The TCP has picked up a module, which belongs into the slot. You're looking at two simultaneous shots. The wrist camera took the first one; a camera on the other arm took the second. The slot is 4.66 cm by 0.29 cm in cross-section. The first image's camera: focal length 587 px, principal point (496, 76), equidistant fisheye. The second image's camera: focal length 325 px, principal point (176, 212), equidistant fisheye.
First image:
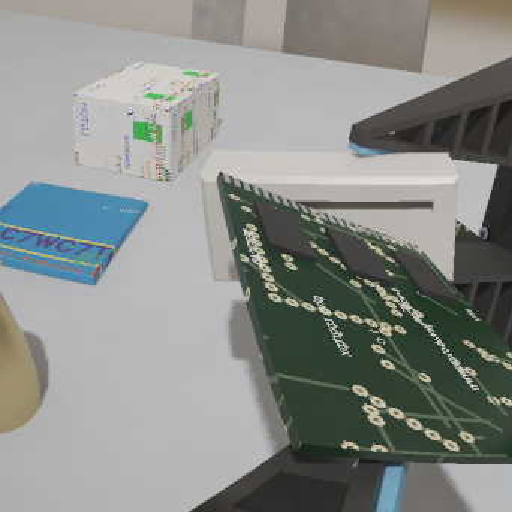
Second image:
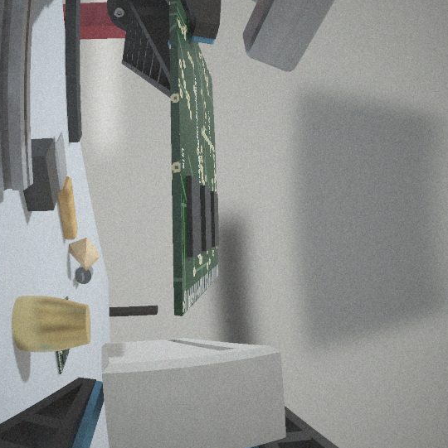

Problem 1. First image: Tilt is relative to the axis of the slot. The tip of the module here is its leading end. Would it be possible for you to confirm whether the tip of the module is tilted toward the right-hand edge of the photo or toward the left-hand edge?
It is tilted toward the left-hand edge.

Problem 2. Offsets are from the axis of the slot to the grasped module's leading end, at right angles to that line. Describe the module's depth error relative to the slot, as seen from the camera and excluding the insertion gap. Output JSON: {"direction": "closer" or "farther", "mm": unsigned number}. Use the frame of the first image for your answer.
{"direction": "closer", "mm": 4}

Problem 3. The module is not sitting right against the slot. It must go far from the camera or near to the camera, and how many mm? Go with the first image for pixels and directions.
Far from the camera, by 4 mm.

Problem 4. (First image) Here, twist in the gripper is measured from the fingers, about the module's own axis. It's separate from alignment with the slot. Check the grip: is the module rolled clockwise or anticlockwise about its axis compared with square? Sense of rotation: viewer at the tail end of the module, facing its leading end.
clockwise

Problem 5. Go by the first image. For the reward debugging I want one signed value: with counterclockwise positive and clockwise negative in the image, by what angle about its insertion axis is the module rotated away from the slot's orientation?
-29°
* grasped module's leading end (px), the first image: (324, 216)
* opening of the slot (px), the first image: (326, 207)
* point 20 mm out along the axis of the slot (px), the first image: (323, 253)
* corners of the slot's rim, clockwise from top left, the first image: (220, 198), (433, 200), (433, 212), (222, 210)
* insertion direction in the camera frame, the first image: [-0.23, -0.23, 0.95]
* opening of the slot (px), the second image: (190, 343)
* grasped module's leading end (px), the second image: (202, 291)
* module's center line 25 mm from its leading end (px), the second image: (200, 186)
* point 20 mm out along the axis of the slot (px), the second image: (183, 260)
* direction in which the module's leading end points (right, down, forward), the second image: [0.02, 1.00, -0.05]
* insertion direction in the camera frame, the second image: [0.08, 0.94, -0.33]
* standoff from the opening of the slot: 12 mm
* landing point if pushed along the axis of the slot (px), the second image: (206, 341)
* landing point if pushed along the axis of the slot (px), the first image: (326, 190)

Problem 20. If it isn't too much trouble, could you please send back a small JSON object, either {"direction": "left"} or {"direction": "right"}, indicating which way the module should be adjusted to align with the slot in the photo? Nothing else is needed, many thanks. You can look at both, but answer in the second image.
{"direction": "left"}

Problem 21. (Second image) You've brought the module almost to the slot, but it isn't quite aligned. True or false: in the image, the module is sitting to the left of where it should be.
False
